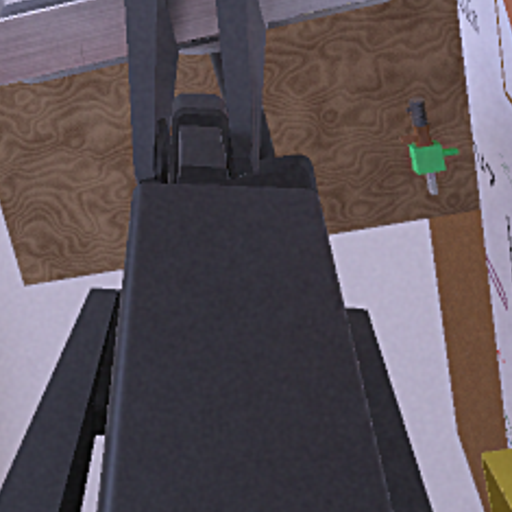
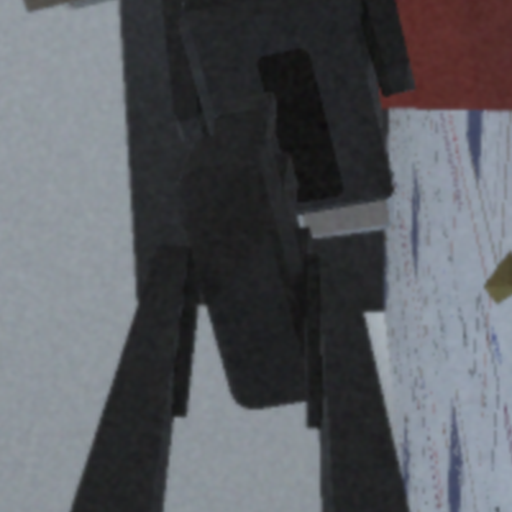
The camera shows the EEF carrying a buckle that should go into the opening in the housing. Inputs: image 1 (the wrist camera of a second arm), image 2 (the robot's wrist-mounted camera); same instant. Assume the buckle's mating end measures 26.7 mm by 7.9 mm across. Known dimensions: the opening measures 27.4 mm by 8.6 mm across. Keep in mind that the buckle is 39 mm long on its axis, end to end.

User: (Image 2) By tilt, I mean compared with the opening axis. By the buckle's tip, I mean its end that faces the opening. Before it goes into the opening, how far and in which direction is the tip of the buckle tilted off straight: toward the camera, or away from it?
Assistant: 10° away from the camera
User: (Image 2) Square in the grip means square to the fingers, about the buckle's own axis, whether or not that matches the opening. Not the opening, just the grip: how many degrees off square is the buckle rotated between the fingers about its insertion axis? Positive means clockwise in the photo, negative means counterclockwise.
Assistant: -17°
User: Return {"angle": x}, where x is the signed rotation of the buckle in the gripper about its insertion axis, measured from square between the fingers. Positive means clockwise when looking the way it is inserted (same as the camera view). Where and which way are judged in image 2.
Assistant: {"angle": -17}
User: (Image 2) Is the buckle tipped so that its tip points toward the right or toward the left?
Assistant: Its tip points toward the right.
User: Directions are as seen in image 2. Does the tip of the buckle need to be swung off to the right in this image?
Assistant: No.
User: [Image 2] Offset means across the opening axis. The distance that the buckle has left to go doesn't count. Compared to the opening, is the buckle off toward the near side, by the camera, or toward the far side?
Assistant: Toward the near side, 0.9 mm.
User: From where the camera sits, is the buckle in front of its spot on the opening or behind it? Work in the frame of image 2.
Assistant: in front
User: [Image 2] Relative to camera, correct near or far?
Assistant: Far
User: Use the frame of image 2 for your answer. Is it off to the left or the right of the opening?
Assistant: left
